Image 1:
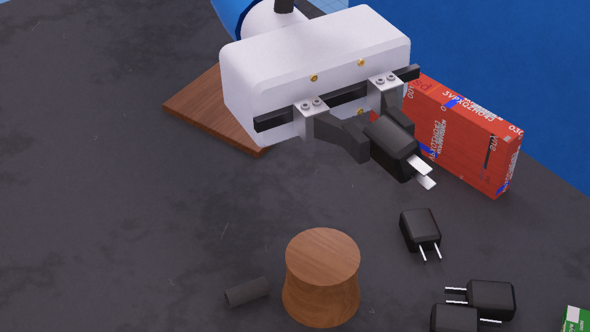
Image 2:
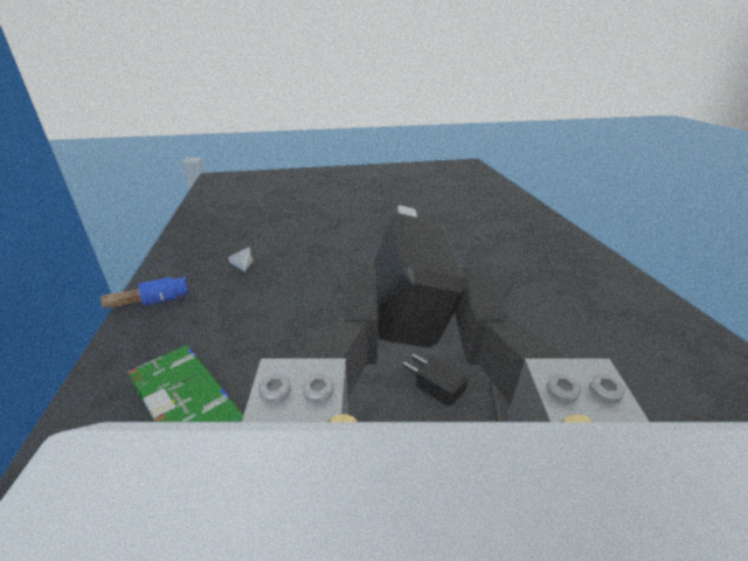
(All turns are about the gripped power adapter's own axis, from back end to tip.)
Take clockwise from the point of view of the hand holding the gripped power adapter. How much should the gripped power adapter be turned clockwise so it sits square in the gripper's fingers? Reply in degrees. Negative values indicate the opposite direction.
-17
